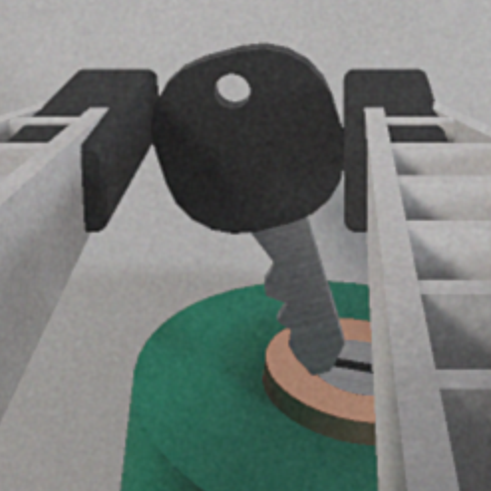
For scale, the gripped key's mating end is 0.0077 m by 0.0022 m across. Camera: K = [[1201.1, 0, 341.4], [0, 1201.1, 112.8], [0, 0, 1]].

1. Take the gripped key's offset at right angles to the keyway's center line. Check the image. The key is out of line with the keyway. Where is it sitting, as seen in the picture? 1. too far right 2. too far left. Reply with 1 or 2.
2
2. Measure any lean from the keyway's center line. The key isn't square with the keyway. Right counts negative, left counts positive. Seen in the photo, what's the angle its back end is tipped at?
25°
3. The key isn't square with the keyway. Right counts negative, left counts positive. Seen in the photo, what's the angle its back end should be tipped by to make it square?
-25°
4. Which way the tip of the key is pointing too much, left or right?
It points too much to the right.
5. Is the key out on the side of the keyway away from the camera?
No
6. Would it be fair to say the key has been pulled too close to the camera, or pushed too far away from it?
pulled
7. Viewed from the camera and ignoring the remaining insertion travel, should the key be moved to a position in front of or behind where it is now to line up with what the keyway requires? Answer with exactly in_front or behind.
behind
